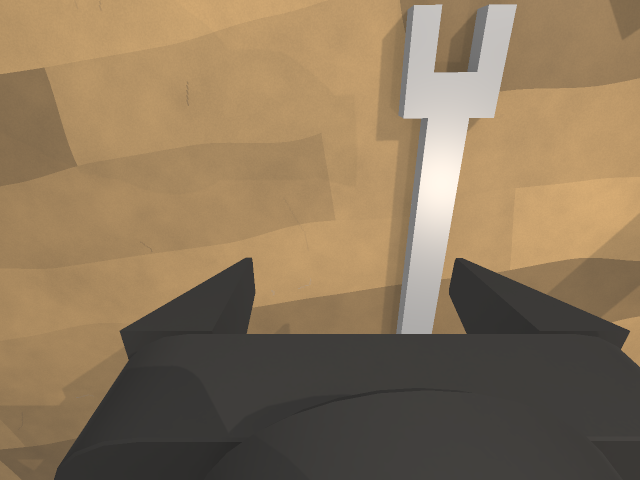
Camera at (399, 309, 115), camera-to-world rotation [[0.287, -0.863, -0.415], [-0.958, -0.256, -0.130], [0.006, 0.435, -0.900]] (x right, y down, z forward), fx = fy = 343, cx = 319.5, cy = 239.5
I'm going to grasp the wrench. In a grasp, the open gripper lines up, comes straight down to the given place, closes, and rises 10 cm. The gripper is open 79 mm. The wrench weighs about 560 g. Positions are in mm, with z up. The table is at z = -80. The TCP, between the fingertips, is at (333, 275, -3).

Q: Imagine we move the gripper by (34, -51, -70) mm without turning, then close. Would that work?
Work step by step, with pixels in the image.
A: Open fingertips: (376, 180) and (516, 181)
Their height above the table: 7 mm
Way in: clear.
The fingers overlap it by 5 mm from their tips.
Width at the pads: 21 mm
Once gripped, the pads press on it head-on.
Weight: about 560 g
Center of mass: (428, 231), 32 mm horizontally from the middle of where it's gripped
The pads can hold that.
Answer: Yes
